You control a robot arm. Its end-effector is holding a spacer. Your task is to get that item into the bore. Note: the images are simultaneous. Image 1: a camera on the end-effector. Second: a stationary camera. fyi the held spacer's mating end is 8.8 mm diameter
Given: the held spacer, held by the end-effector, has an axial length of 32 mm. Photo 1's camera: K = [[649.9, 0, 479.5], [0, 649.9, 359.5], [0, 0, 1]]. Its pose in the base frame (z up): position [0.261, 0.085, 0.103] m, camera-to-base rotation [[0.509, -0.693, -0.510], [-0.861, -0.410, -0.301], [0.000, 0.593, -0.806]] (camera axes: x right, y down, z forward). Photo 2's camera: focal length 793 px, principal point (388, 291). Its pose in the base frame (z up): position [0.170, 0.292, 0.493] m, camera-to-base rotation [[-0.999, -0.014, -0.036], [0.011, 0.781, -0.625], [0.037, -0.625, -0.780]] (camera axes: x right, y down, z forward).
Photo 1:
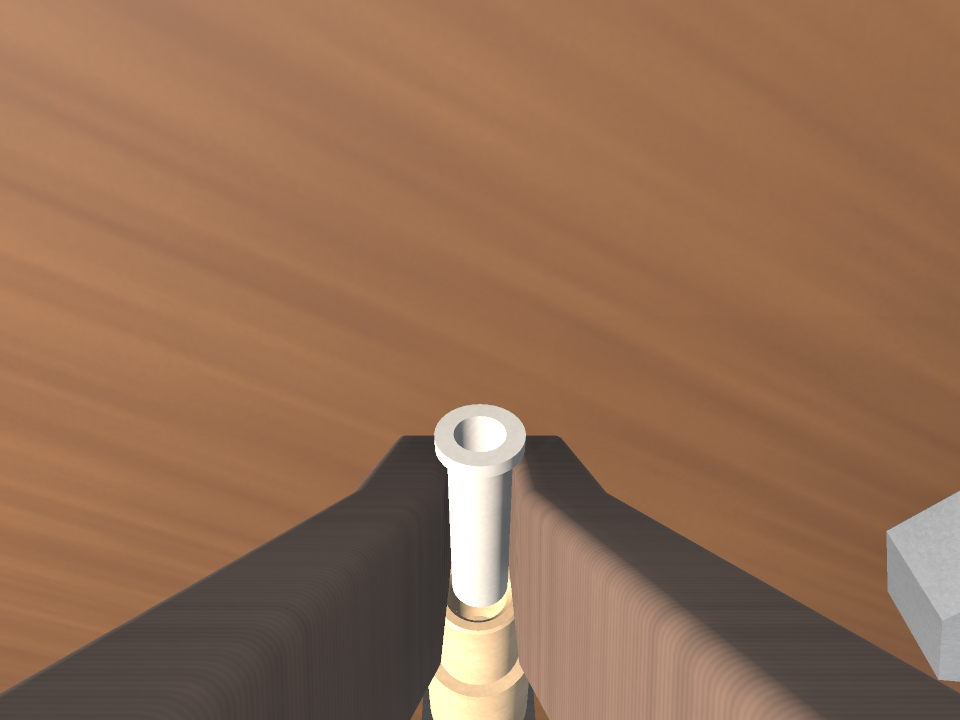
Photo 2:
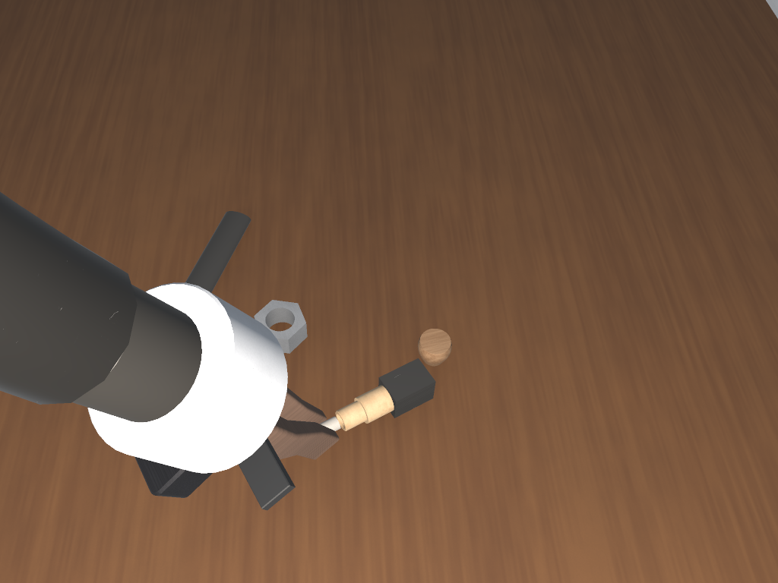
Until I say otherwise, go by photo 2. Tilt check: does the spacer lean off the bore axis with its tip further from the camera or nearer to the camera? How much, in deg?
0 degrees
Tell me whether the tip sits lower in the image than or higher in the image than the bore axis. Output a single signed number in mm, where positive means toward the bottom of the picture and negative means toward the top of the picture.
-0.2
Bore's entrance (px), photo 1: (478, 591)
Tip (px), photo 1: (479, 582)
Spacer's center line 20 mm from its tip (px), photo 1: (479, 495)
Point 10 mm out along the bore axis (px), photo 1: (478, 551)
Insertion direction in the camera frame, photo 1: [0.00, 0.81, 0.59]
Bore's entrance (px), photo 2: (340, 421)
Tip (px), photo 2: (337, 422)
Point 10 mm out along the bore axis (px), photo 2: (326, 428)
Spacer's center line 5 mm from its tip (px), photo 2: (330, 426)
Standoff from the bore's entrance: 2.3 mm
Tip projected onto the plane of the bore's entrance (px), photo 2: (340, 420)
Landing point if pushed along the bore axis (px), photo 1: (479, 591)
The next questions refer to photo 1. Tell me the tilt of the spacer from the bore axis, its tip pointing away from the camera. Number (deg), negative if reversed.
0
